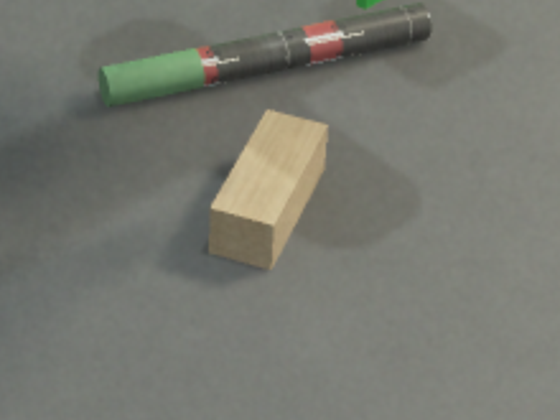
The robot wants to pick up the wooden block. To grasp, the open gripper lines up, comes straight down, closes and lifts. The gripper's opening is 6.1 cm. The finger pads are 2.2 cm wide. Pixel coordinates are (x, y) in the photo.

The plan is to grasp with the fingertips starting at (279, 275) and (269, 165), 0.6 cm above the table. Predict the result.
A finger hits the wooden block on the way in.
